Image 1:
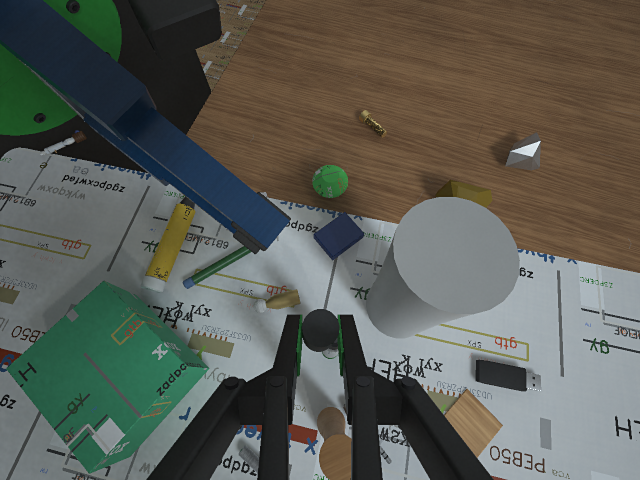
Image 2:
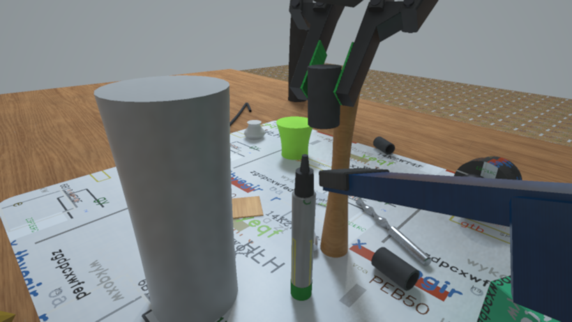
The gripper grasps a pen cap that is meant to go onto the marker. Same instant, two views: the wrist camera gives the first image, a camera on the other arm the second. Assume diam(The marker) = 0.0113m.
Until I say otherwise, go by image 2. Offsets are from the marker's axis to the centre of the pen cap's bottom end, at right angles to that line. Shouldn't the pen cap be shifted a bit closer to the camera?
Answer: No
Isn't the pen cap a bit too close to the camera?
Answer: Yes
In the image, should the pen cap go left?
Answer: Yes
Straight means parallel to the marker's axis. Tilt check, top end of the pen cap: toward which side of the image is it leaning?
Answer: Left
